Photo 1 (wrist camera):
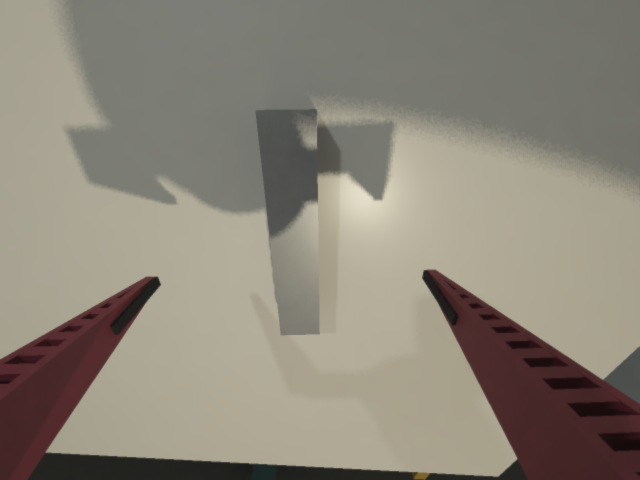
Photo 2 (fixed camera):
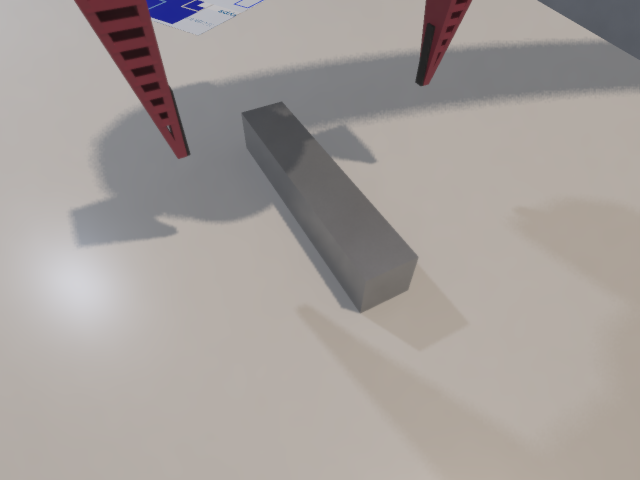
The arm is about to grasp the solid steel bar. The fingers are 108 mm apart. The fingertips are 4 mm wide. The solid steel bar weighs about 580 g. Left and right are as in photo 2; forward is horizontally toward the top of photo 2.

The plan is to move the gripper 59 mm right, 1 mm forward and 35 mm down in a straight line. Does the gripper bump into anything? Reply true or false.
true
